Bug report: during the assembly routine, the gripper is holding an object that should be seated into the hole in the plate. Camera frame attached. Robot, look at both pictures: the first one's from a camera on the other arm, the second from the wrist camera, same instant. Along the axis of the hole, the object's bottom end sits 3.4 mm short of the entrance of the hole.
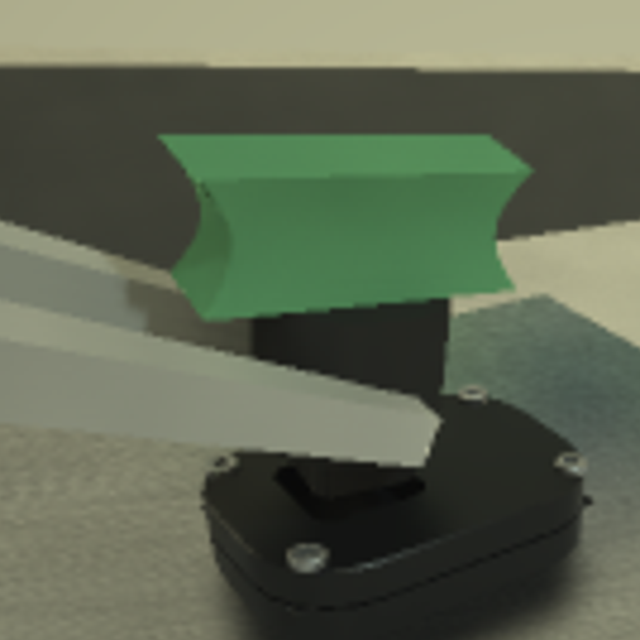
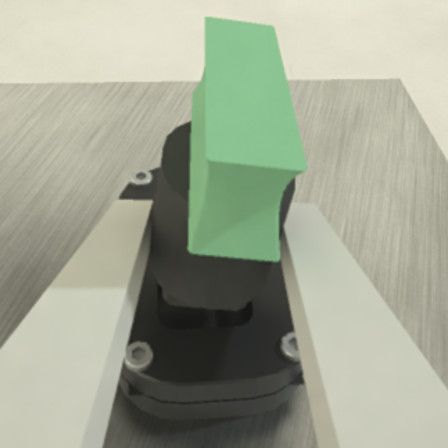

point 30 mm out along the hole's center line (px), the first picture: [329, 287]
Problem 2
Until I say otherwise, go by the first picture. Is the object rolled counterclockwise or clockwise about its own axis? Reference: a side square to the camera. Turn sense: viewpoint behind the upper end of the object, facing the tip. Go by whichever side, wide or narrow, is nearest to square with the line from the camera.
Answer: counterclockwise
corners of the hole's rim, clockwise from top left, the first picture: [265, 471], [373, 439], [433, 490], [321, 527]
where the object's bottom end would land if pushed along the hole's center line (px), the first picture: [349, 480]
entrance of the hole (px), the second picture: [203, 286]
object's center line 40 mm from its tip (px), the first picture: [356, 194]
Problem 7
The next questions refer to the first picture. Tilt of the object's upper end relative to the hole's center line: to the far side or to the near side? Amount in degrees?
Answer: near side, 5 degrees
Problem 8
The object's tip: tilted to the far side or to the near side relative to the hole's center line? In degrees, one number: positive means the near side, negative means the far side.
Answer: -5
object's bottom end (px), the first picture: [347, 461]
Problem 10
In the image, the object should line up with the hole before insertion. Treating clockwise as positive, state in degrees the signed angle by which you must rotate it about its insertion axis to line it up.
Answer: -4°
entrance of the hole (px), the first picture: [349, 480]
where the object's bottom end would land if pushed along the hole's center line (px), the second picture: [203, 286]
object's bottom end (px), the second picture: [204, 275]
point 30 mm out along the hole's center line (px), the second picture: [209, 177]
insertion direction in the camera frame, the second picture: [-0.05, 0.80, 0.60]
